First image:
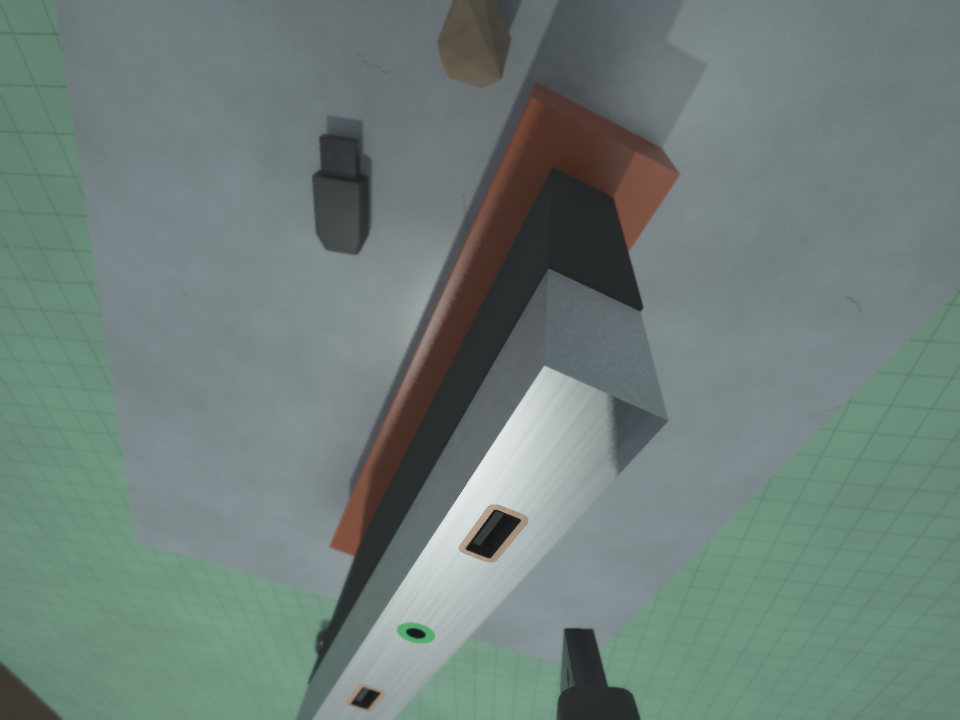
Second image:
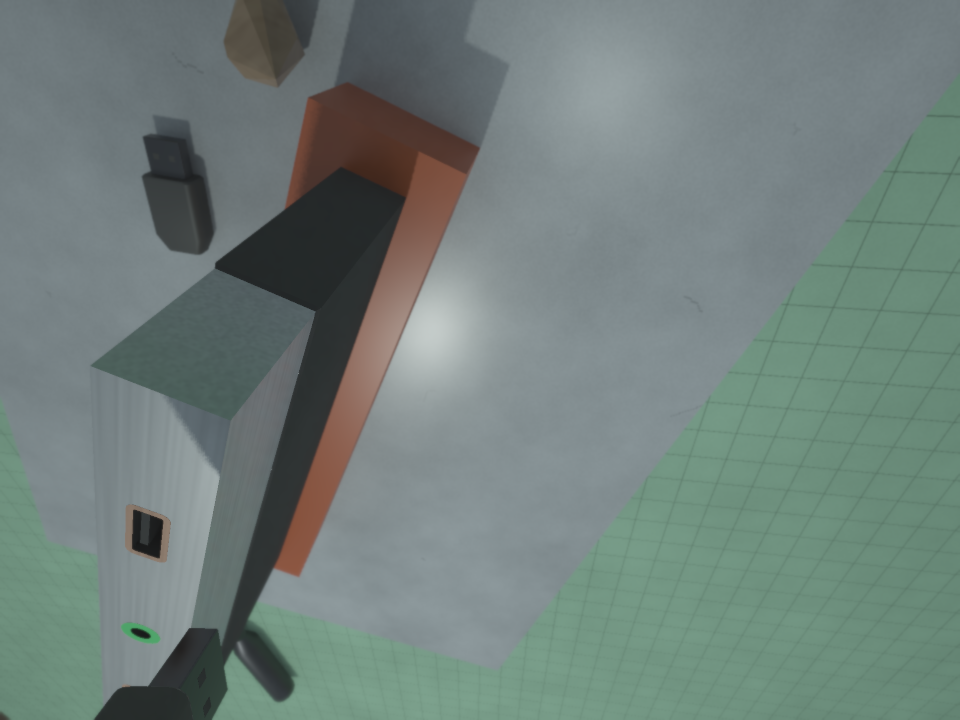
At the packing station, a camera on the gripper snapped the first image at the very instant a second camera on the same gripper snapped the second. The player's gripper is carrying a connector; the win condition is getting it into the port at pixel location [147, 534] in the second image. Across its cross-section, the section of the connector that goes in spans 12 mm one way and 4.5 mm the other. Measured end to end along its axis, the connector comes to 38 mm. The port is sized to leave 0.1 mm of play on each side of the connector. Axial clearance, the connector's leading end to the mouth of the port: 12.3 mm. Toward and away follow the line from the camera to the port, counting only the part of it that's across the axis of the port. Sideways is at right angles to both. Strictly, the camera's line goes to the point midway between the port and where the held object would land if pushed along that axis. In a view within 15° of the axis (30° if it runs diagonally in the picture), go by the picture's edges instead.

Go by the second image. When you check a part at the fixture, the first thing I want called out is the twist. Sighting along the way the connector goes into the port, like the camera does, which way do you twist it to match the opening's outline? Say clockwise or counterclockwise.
clockwise

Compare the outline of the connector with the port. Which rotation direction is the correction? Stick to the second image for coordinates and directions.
Clockwise

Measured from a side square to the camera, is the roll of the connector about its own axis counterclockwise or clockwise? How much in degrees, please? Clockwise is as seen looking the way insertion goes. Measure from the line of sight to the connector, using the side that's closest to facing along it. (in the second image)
32 degrees counterclockwise

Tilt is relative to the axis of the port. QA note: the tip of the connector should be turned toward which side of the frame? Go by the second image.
Left

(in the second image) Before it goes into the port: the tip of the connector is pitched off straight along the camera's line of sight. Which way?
Away from the lens

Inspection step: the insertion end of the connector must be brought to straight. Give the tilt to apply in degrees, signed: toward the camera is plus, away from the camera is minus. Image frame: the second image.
19°

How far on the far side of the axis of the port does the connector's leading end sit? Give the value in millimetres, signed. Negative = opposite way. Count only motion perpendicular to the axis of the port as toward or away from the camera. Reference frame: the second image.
1.2
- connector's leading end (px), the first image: [576, 658]
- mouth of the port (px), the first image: [492, 534]
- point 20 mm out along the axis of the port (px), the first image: [476, 663]
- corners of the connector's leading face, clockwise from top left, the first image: [563, 626], [593, 627], [588, 689], [559, 689]
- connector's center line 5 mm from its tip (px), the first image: [582, 687]
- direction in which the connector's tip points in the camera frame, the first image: [0.01, -0.28, 0.96]
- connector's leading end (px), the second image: [209, 658]
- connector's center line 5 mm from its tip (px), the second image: [191, 687]
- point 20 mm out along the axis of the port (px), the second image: [48, 663]
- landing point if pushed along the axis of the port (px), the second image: [248, 584]
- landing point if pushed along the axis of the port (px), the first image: [574, 584]
